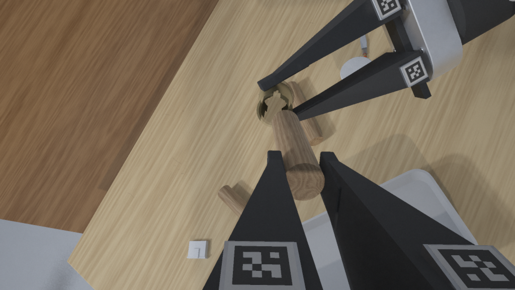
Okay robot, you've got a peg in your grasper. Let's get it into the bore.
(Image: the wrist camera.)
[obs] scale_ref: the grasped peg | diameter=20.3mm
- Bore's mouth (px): (274, 110)
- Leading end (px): (285, 123)
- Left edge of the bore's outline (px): (260, 109)
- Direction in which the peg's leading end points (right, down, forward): [-0.01, -0.35, 0.94]
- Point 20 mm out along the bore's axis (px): (273, 119)
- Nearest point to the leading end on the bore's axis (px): (274, 111)
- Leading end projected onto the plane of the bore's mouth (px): (285, 122)
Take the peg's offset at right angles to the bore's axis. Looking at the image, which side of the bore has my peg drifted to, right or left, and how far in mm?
Right, 9 mm
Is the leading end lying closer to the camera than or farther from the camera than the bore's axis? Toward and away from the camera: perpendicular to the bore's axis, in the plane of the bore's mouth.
Farther
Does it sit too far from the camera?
Yes.
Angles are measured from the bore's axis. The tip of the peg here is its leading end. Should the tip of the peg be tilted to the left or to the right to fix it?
The tip should be tilted to the right.
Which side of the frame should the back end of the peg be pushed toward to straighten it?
Left
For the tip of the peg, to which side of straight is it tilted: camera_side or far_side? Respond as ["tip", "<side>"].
["tip", "far_side"]
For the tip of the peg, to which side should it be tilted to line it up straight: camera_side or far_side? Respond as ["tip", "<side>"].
["tip", "camera_side"]
